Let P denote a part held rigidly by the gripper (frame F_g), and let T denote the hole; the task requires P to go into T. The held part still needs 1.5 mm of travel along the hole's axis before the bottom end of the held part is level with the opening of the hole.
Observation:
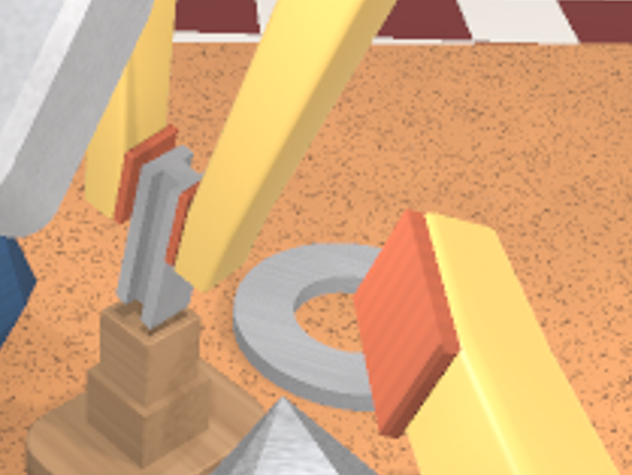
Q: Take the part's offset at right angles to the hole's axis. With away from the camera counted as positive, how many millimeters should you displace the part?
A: -1.8 mm
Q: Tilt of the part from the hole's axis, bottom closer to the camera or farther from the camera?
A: Farther
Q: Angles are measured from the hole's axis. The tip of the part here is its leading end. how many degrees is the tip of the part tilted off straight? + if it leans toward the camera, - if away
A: -11°
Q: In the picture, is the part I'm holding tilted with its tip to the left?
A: Yes
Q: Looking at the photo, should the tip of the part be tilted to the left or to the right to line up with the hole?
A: To the right.
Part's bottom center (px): (152, 300)
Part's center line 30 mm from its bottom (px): (175, 196)
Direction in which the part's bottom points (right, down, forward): [-0.14, 0.72, 0.68]
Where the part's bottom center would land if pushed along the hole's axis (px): (152, 306)
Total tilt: 13°
